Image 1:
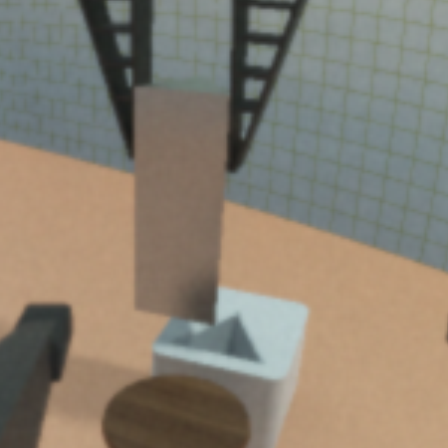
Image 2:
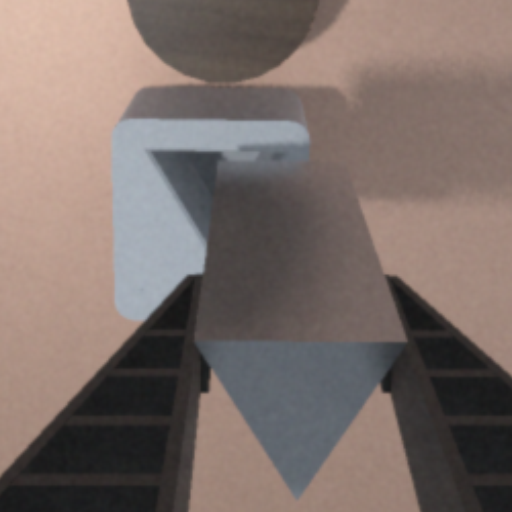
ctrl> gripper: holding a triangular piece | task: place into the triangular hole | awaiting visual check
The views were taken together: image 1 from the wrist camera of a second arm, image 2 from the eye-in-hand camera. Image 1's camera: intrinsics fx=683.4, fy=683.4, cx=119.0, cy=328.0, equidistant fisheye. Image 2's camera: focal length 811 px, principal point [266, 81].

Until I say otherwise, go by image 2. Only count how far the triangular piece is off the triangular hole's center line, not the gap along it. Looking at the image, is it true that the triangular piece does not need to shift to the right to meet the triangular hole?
Yes

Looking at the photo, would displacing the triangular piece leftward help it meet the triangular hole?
Yes

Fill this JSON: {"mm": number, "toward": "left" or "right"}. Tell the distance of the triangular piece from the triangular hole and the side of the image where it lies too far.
{"mm": 18, "toward": "right"}

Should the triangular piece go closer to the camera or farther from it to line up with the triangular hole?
Farther

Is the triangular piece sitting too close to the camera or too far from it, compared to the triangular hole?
Too close

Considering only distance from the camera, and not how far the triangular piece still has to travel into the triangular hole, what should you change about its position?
Move it farther from the camera
